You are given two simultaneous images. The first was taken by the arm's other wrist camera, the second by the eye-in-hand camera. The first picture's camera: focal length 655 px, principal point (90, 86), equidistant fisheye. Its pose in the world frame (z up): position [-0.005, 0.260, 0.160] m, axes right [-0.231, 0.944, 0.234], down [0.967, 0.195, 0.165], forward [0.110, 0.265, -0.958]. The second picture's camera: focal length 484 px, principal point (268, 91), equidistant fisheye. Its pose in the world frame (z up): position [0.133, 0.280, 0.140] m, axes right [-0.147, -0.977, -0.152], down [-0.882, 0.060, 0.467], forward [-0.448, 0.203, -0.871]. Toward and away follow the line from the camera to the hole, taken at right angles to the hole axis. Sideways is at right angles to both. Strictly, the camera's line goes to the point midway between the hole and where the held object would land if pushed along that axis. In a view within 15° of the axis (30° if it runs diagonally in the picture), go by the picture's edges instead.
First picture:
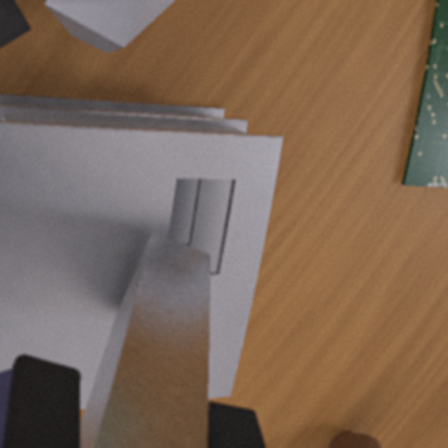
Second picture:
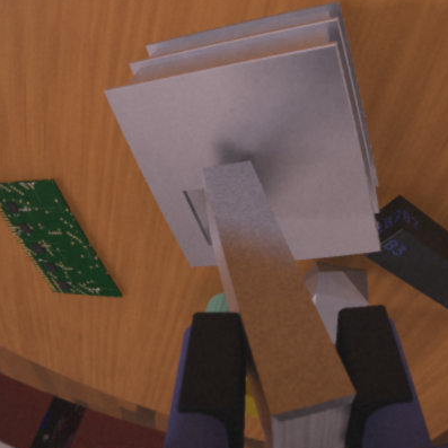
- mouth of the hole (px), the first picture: (199, 228)
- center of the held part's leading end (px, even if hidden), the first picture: (162, 285)
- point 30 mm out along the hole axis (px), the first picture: (260, 286)
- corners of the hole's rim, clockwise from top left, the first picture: (176, 178), (236, 179), (219, 274), (161, 276)
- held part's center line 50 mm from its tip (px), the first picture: (136, 417)
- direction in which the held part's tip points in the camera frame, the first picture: [0.17, -0.12, 0.98]
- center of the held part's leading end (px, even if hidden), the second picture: (228, 196)
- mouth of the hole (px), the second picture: (217, 217)
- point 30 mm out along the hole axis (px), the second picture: (191, 292)
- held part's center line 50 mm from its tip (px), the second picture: (273, 330)
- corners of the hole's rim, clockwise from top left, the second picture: (182, 190), (226, 186), (250, 242), (208, 245)
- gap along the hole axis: 4.7 mm
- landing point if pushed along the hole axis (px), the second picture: (232, 185)
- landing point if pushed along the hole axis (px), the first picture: (155, 276)
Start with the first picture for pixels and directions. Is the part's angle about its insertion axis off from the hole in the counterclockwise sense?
No.
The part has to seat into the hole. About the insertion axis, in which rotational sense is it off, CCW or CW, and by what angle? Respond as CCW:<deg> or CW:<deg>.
CW:14
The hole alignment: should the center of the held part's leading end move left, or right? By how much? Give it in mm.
right, 14.4 mm
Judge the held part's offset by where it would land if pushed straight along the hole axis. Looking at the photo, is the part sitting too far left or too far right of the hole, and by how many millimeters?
Too far left, 14.4 mm
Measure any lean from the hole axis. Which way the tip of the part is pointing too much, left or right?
It points too much to the right.
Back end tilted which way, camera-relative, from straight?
Toward the camera.
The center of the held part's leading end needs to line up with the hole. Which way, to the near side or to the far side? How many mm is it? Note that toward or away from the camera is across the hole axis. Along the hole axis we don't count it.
near side, 1.7 mm
